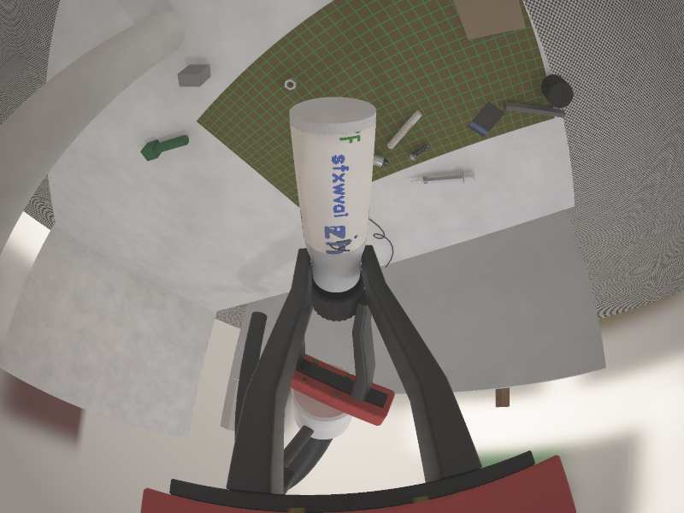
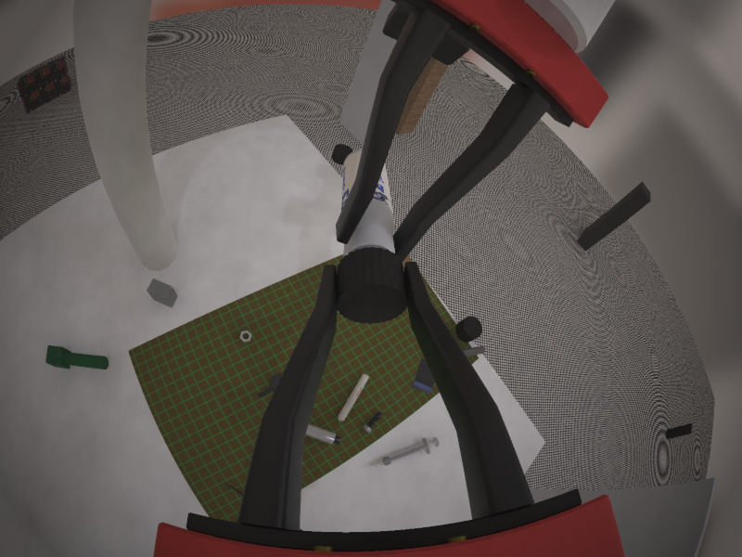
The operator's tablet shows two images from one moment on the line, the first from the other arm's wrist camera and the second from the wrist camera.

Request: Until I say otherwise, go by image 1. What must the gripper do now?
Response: It's lined up and straight, so slide it straight on.
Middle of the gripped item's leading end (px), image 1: (336, 279)
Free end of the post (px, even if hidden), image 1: (336, 273)
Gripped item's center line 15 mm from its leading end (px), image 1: (336, 292)
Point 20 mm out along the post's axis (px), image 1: (336, 292)
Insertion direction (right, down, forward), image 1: [0.00, -0.66, -0.75]
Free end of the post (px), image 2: (369, 262)
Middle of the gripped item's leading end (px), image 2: (370, 270)
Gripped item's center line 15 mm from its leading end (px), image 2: (371, 293)
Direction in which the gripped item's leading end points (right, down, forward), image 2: [-0.05, -0.78, 0.62]
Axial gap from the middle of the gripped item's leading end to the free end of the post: 5.7 mm
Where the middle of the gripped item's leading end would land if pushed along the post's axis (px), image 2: (369, 262)
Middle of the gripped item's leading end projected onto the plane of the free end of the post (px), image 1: (336, 273)
